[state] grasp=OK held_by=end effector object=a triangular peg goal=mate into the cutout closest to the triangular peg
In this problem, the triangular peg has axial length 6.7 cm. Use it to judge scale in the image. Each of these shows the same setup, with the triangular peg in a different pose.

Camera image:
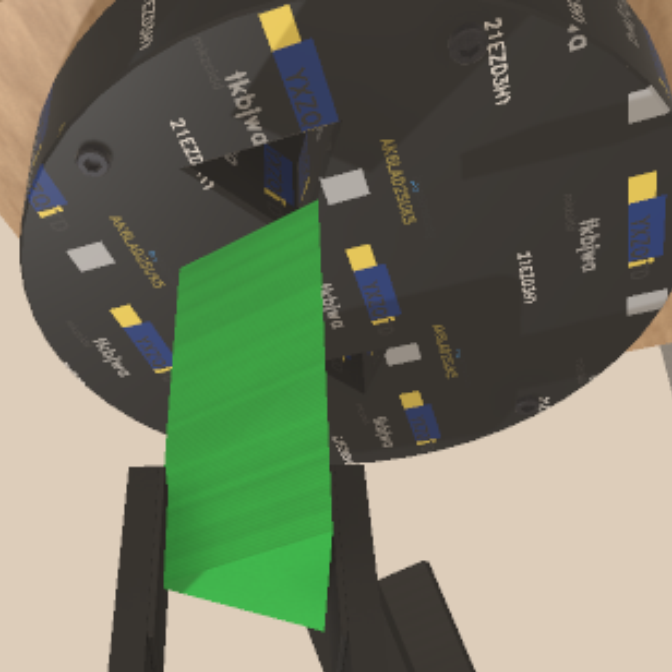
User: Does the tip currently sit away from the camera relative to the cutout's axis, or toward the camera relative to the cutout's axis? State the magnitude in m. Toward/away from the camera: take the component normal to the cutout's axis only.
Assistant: toward, 0.0031 m
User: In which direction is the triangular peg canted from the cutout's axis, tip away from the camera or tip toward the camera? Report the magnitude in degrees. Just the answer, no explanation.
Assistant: away, 6 deg
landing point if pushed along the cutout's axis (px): (268, 169)

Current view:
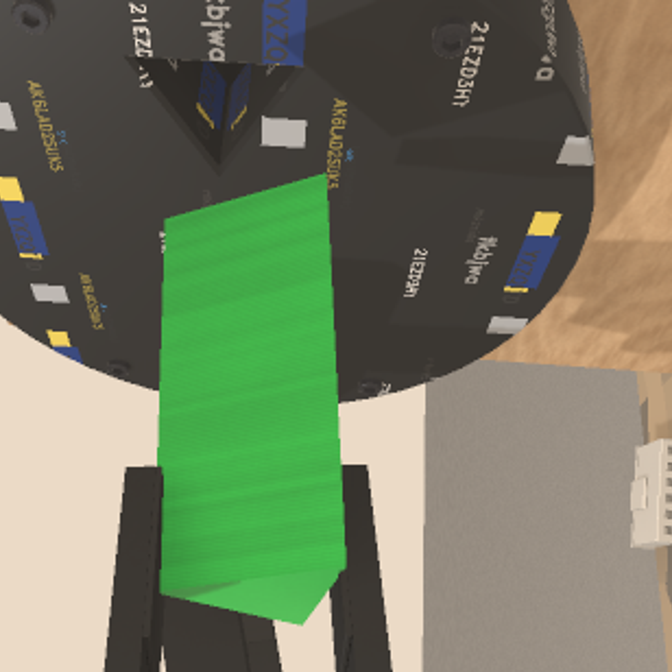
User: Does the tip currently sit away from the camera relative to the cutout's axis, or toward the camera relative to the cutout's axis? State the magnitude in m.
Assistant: toward, 0.0020 m
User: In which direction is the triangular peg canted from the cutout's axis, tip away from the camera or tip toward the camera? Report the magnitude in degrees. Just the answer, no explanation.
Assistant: away, 1 deg
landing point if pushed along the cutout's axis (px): (273, 103)

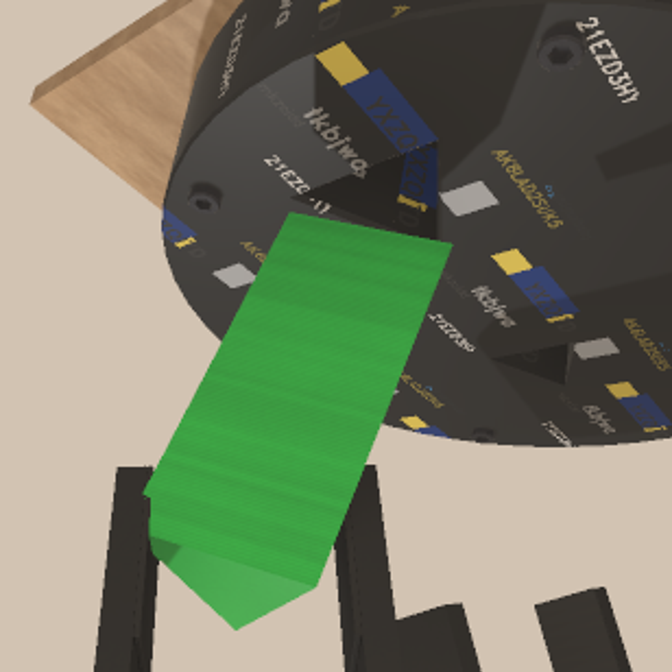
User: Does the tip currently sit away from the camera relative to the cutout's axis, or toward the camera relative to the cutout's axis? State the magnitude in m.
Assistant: toward, 0.0022 m
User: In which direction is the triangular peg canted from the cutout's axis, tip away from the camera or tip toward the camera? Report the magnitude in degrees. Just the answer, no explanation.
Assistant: away, 11 deg
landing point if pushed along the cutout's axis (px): (381, 191)

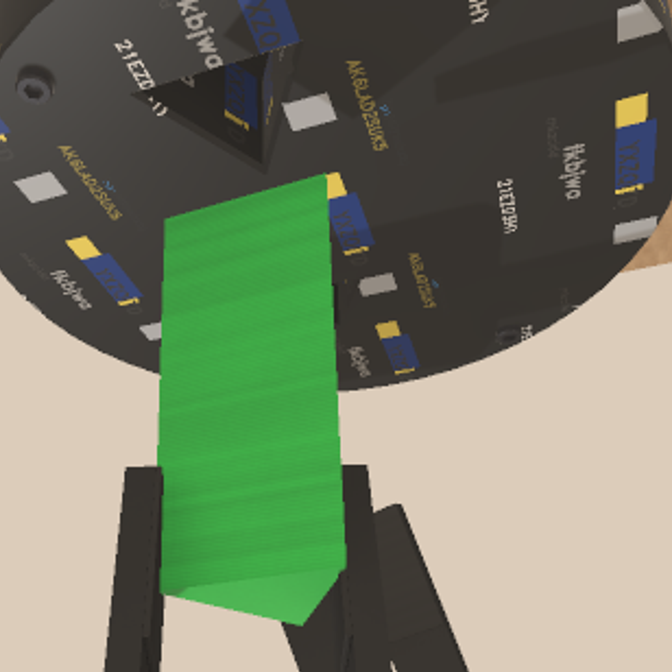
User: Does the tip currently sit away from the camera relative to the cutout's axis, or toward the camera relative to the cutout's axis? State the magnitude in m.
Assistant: away, 0.0007 m
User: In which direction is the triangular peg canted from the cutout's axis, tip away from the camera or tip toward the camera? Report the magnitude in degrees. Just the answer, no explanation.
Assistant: away, 2 deg
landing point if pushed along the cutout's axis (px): (259, 109)

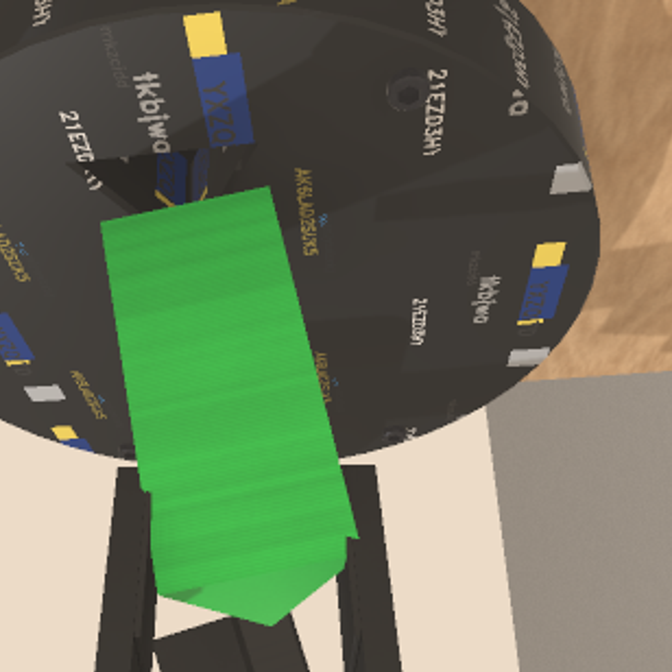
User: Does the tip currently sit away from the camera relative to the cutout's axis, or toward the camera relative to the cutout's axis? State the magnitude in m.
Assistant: away, 0.0025 m
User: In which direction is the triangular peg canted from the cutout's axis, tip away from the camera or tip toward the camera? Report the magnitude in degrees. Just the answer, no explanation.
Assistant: away, 2 deg
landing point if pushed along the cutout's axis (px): (192, 204)

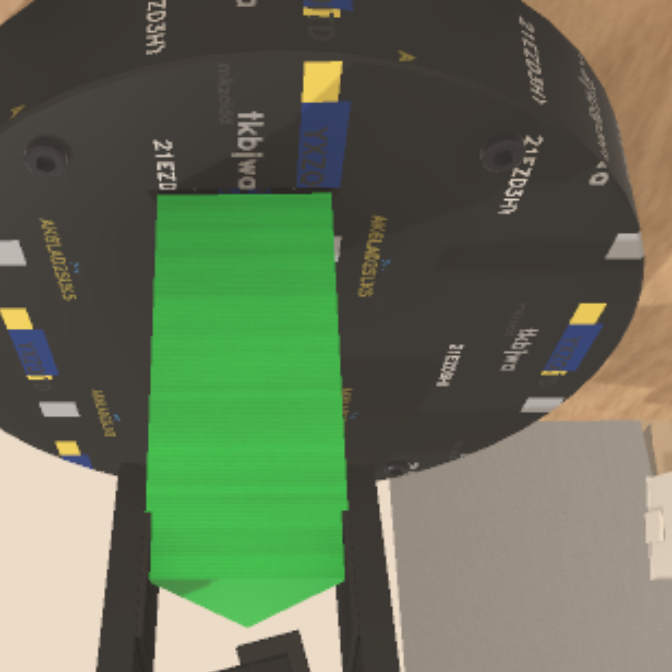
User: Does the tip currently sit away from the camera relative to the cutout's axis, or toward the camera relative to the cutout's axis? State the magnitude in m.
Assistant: 0.0000 m
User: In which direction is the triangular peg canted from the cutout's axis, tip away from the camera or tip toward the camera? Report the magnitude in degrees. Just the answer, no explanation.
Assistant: 0 deg
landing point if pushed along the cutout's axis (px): (244, 227)

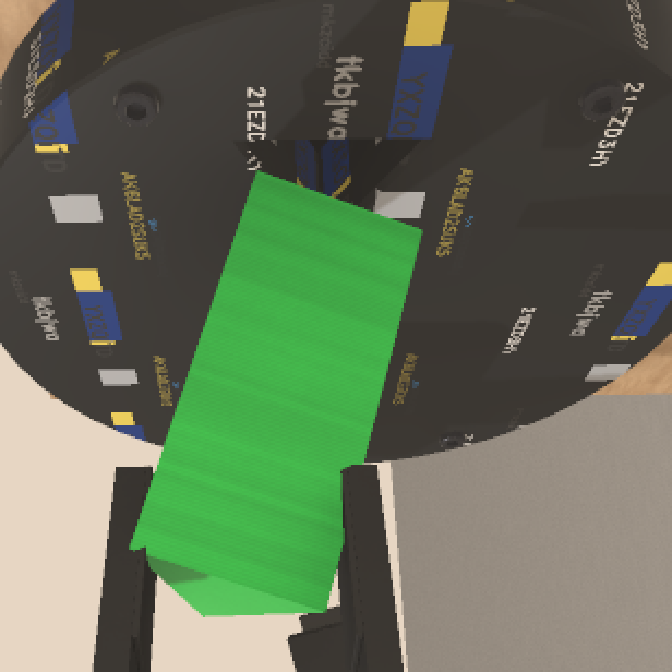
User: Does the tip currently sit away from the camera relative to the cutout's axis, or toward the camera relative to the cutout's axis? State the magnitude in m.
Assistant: away, 0.0032 m
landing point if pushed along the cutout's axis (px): (325, 195)

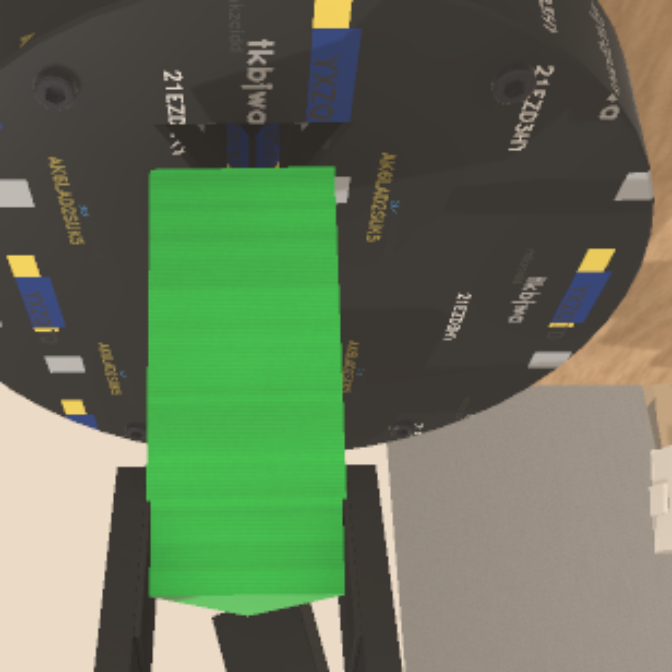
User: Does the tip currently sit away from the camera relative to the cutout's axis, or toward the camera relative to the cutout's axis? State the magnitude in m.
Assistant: toward, 0.0042 m
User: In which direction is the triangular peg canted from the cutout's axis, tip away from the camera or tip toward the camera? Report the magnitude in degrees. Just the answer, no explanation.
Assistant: toward, 10 deg
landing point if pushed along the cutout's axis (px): (242, 147)
